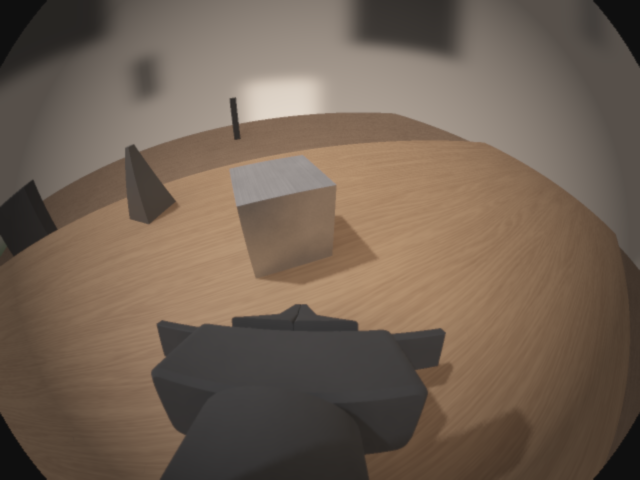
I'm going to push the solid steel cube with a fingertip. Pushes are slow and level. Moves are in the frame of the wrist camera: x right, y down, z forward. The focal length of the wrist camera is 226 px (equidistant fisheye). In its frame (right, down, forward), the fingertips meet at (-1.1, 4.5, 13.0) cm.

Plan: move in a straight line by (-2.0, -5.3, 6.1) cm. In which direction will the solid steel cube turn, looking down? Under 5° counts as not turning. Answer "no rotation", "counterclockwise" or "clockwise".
no rotation
